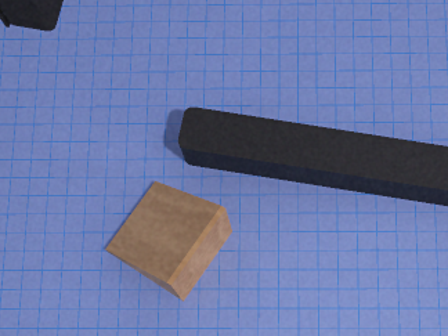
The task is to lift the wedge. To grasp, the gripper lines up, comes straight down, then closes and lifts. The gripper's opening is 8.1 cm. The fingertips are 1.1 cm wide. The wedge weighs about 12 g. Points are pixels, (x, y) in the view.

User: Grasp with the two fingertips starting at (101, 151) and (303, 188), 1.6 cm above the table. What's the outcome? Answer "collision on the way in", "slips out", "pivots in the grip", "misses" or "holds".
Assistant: misses
